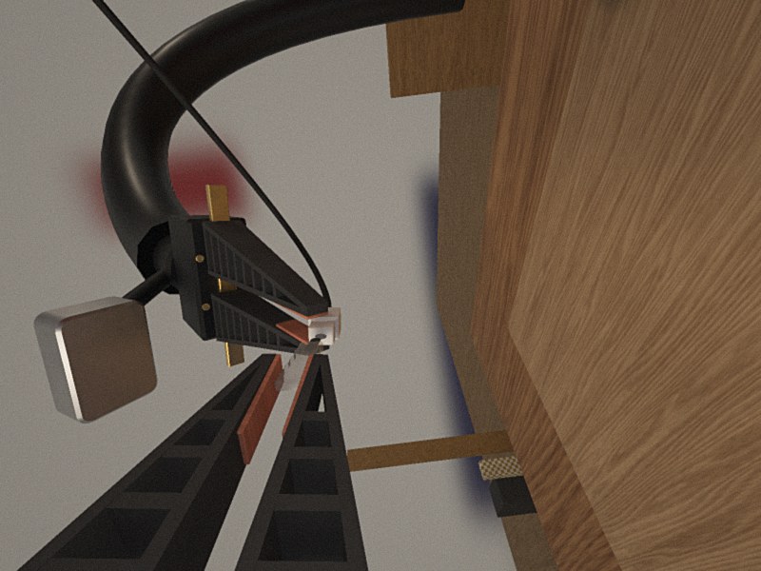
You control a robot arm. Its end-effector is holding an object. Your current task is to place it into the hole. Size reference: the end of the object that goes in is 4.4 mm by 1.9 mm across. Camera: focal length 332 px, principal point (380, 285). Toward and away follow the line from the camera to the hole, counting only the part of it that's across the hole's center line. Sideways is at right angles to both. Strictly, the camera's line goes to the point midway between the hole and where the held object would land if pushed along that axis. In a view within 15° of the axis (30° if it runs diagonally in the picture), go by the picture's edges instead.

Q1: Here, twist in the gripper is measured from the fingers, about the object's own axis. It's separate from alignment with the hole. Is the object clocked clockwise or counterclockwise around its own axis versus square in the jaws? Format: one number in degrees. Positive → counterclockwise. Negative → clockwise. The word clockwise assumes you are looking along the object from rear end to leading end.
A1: +4.9
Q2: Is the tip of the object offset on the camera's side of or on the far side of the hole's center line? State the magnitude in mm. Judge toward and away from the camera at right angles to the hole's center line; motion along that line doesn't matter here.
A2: 1.3 mm to the far side
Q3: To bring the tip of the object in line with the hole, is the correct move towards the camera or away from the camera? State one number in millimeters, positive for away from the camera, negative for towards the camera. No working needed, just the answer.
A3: -1.3
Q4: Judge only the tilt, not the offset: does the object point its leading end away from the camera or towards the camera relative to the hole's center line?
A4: Away
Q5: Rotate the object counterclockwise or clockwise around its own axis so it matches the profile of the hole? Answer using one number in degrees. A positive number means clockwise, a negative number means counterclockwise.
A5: +4.8
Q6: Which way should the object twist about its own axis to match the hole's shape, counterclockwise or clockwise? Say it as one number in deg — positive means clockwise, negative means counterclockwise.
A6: +4.8
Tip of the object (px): (315, 339)
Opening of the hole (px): (321, 336)
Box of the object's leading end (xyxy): [310, 337, 320, 341]
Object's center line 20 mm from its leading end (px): (303, 359)
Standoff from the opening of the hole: 1.7 mm
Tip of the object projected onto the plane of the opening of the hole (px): (316, 338)
